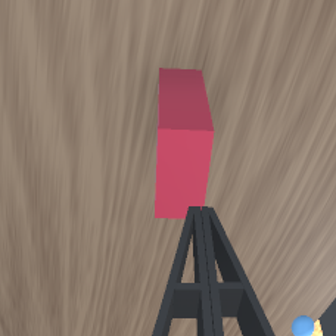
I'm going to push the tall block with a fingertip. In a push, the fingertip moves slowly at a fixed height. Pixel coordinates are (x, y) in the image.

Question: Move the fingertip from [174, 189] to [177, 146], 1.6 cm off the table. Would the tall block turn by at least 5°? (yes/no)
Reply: no
